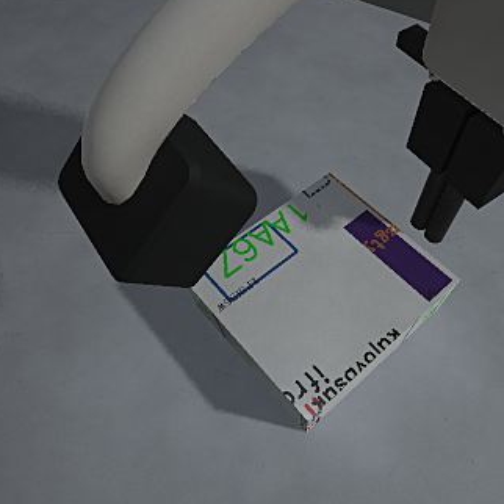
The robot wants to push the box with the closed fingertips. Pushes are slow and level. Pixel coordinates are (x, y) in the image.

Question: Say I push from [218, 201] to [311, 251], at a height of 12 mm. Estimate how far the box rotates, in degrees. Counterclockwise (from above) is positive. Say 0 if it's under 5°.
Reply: -16
